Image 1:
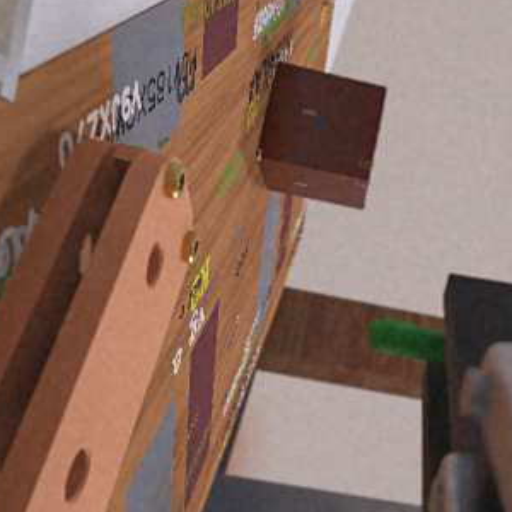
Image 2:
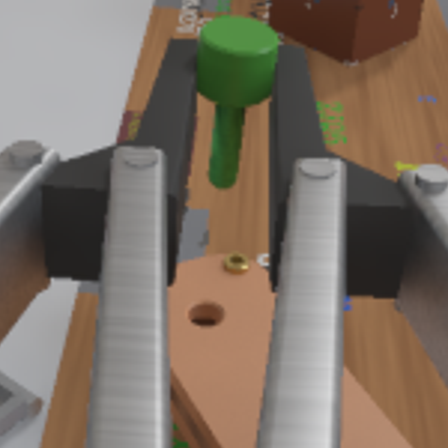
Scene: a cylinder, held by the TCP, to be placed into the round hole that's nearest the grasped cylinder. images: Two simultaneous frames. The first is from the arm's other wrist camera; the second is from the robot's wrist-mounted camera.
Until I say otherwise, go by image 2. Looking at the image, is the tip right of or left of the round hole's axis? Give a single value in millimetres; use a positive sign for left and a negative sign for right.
-1.1
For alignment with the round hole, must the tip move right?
no
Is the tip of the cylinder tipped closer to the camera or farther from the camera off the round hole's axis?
farther
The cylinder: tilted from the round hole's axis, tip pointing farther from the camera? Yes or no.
yes
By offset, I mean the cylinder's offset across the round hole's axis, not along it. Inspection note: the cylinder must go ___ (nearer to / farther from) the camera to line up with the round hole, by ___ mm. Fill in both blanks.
Farther from, 5.3 mm
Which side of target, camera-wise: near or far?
Near.
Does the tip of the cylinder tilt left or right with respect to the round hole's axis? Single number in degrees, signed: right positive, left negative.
-1
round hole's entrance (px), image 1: (155, 264)
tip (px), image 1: (368, 330)
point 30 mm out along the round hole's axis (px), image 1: (342, 300)
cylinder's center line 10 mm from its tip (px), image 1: (428, 345)
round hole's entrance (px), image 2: (205, 313)
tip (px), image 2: (221, 186)
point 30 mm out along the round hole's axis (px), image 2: (214, 192)
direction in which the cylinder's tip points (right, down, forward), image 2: [-0.12, 0.85, 0.51]
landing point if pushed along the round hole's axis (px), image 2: (209, 331)
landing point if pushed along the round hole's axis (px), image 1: (143, 287)
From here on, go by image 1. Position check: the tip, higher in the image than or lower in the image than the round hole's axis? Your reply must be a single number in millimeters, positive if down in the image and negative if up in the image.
4.0
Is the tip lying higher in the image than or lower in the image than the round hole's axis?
lower
